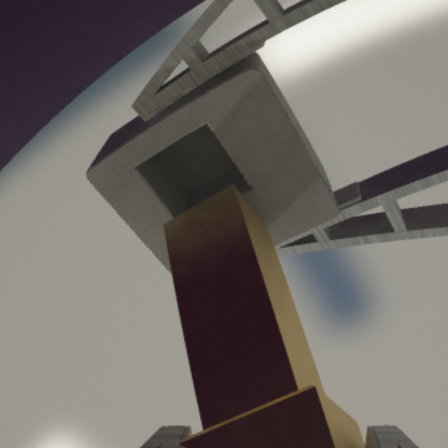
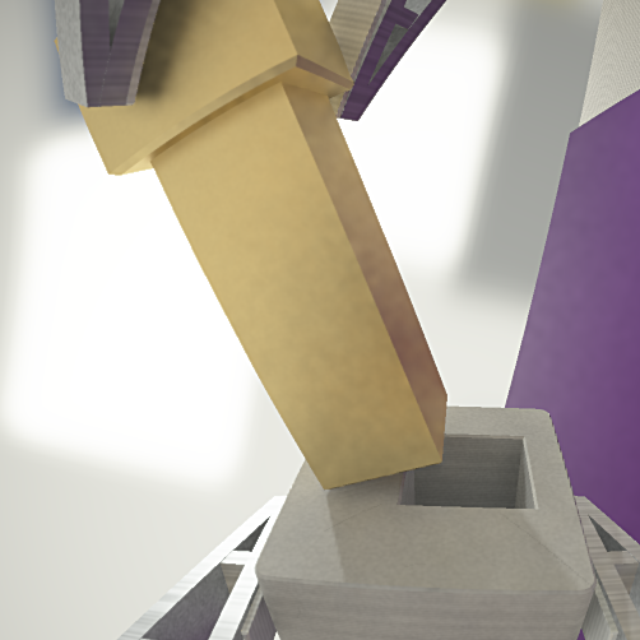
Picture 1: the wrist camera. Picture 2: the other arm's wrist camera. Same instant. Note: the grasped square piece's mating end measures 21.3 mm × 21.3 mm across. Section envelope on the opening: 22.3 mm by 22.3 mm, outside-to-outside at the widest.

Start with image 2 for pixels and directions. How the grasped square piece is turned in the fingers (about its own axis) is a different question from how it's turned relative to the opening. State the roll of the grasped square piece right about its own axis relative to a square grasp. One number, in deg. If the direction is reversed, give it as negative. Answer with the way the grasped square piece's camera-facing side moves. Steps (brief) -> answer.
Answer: Across its tip, its midline runs from [342, 455] to [442, 429]
Square in the fingers, that would run from [350, 441] to [436, 443]
So it's rolled about 24° right
Answer: 24

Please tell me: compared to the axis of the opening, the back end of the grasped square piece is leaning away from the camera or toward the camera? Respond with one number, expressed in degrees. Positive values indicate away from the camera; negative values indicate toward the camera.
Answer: -2

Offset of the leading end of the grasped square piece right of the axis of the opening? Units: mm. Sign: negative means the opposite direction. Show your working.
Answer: Tip at [390, 442], opening at [468, 466]
Gap along the axis ≈ 3.9 mm
Pushed straight in, it lands at [391, 460]
Its miss has a component of 76.5 px left
Scale that way ≈ 5.46 px/mm
Offset = 76.5 / 5.46 = 14.0 mm
Answer: -14.0

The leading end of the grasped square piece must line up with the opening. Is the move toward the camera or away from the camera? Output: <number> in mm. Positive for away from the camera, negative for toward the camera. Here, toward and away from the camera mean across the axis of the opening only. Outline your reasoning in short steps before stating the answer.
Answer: Image 2: tip at [390, 442], opening at [468, 466]
Image 1: tip at [217, 224], opening at [193, 177]
Let g be the gap along the axis, d the offset away from image 2's camera, and s the offset to the right in image 2
s ≈ -14.0 mm
In image 2 it looks 3.8 mm out along the axis: 0.82 g + 0.56 d + 0.05 s = 3.8
In image 1 it looks 8.7 mm across the axis (right is positive): -0.68 d - 0.73 s = 8.7
Solving: g = 4.0 mm, d = 2.2 mm
Answer: -2.2
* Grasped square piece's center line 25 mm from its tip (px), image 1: [236, 296]
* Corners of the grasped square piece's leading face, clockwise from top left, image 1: [166, 223], [231, 185], [264, 227], [205, 259]
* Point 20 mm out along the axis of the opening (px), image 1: [187, 213]
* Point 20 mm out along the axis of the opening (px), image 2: [472, 364]
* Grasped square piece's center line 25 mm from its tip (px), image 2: [332, 319]
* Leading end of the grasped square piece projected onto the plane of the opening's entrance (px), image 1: [217, 217]

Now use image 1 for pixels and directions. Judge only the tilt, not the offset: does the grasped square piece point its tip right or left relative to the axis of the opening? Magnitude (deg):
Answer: Left, 14°

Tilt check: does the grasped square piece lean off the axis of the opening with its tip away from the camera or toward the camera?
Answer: Toward

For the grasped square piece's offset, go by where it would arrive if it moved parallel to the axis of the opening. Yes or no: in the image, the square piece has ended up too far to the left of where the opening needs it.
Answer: No

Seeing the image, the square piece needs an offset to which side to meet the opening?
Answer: The left
